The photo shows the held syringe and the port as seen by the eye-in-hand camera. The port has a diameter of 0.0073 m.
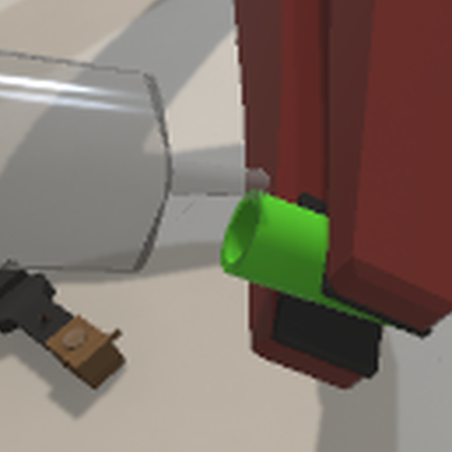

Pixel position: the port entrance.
(240, 231)

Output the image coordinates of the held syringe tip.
(264, 184)

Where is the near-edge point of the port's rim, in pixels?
(250, 236)

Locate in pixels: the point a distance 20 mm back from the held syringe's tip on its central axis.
(65, 166)

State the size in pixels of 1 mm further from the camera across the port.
3.0

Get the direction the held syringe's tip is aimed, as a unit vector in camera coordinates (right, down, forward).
[0.83, 0.03, 0.55]

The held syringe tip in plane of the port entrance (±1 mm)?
Yes

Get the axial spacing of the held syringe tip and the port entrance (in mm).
0.5 mm

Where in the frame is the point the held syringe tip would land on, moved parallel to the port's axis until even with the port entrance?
(268, 186)

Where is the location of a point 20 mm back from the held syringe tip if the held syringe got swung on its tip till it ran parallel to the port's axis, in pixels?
(74, 112)

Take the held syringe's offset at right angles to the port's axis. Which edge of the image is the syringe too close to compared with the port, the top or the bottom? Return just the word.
top

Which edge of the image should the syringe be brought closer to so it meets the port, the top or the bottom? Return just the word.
bottom

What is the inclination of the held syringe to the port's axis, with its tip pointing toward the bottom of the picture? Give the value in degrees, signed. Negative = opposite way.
-15

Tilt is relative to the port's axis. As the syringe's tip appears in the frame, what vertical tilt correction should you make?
Tip tilted down

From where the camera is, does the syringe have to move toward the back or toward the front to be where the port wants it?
back

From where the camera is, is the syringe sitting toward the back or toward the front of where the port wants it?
front
